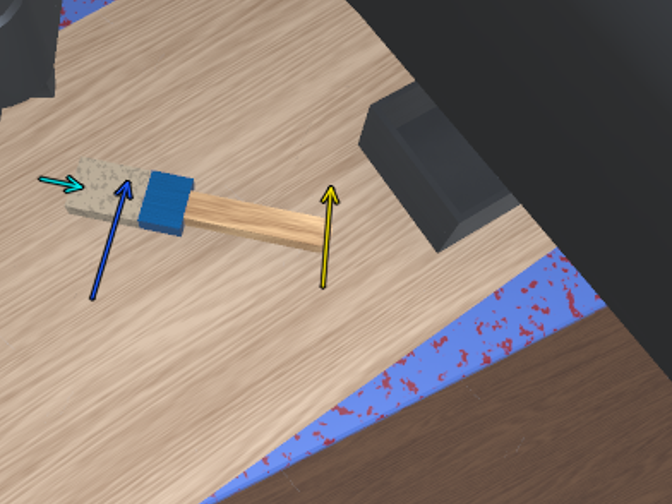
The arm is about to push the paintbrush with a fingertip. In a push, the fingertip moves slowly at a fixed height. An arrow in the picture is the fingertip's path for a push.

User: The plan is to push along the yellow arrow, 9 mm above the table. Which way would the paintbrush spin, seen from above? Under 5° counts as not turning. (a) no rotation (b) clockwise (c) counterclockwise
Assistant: c
